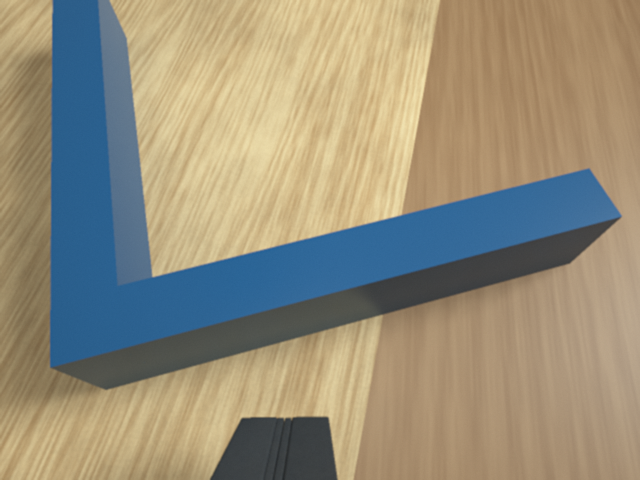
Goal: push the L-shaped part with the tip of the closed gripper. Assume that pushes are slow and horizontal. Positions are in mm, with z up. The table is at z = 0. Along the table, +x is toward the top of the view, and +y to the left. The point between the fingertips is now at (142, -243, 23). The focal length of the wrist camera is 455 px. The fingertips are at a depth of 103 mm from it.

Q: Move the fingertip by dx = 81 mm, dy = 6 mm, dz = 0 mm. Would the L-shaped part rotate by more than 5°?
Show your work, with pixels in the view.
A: The push goes from (285, 455) to (276, 166).
In the view, it goes mostly up.
The center of mass is at (215, 202). Projected to the push's height, it's at (209, 188).
The push's line passes right of the center of mass.
Pushing up, right of the center of mass, turns it counterclockwise.
Answer: Yes.
